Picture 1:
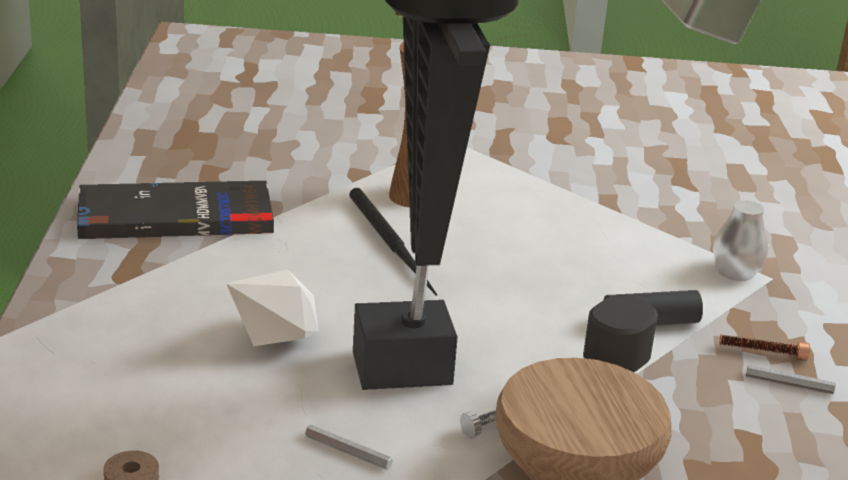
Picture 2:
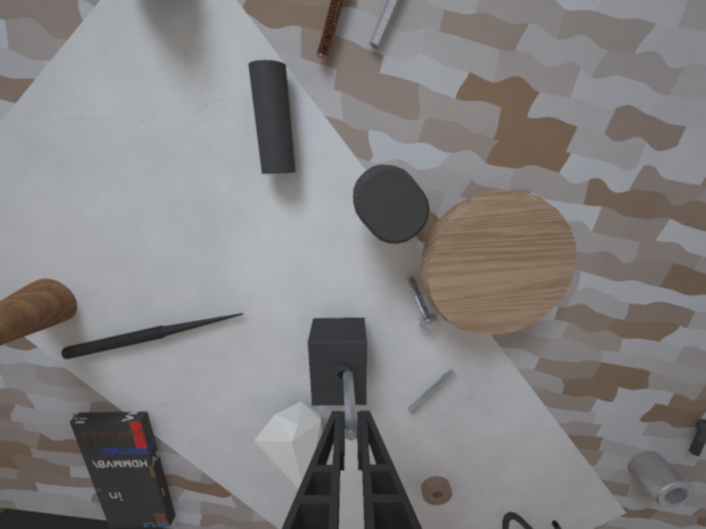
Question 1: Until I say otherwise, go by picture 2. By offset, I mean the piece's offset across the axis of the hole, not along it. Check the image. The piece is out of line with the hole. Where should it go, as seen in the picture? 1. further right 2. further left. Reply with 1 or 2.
2

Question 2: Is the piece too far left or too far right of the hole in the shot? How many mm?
Right, 2.8 mm

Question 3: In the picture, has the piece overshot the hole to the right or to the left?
It has overshot to the right.

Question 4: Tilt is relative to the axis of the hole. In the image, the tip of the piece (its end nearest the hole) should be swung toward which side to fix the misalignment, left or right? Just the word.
right

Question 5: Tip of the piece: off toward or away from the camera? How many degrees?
Away, 2.8°

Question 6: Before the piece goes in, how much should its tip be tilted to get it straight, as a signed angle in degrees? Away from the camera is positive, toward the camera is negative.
-2.8°

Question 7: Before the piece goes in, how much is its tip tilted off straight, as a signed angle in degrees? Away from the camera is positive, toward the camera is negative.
+2.8°
